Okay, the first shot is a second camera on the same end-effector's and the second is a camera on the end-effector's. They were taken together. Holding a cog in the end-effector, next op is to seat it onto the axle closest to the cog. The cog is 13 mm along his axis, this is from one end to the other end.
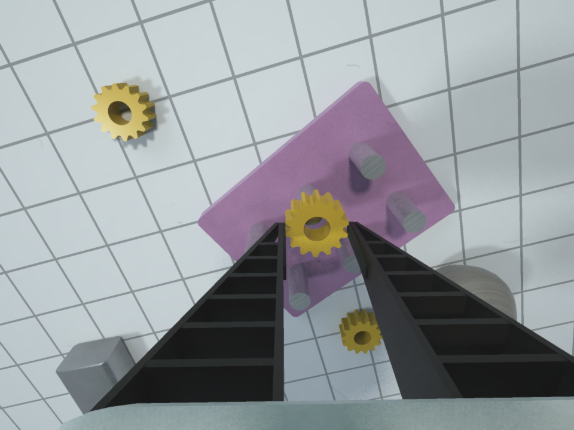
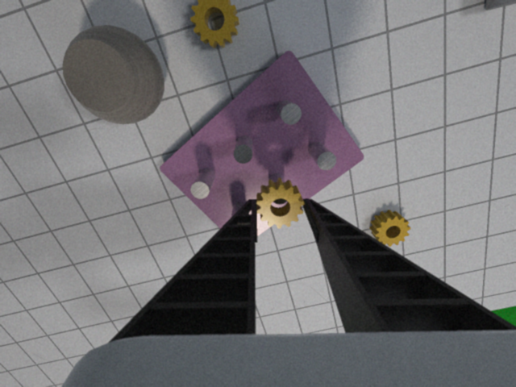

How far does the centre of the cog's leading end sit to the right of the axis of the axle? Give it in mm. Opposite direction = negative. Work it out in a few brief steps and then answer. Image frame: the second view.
Leading end at [278, 198], axle at [280, 196]
Gap along the axis ≈ 4.0 mm
Pushed straight on, it lands at [277, 196]
Its miss has a component of 2.0 px to the left
Scale that way ≈ 1.57 px/mm
Offset = 2.0 / 1.57 = 1.3 mm
=> -1.3
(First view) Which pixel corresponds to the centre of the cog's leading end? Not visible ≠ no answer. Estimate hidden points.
[314, 217]
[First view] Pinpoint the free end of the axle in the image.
[311, 214]
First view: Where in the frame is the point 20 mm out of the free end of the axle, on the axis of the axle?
[314, 232]
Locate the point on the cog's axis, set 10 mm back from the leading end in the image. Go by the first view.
[316, 226]
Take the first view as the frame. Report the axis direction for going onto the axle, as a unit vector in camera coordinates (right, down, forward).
[-0.01, -0.39, 0.92]
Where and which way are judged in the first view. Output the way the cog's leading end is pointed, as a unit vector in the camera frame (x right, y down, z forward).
[-0.01, -0.39, 0.92]
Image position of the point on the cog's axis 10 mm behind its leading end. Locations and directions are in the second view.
[279, 205]
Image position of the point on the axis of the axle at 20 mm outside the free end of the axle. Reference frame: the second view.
[283, 210]
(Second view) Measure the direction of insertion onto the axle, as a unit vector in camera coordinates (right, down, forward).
[-0.01, -0.39, 0.92]
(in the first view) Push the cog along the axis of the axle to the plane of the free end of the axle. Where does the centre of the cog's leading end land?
[313, 214]
